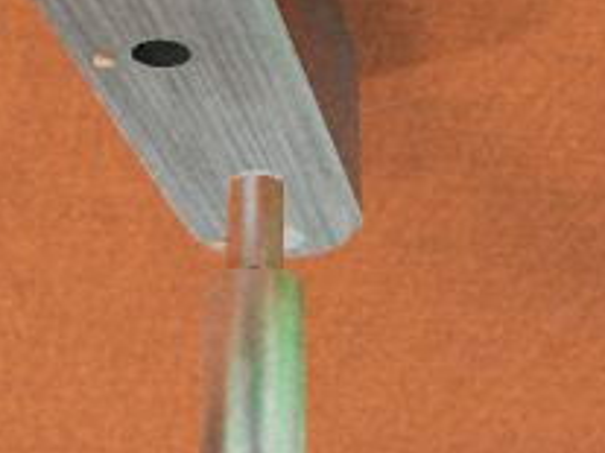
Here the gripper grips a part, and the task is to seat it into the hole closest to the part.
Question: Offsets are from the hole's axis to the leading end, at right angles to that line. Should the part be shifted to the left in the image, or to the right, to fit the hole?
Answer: It should be shifted to the left.
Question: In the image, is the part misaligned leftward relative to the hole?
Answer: No
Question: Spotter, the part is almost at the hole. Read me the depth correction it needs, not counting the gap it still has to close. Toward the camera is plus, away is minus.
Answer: +11.1 mm
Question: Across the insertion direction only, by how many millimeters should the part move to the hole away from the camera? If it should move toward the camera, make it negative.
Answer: -11.1 mm
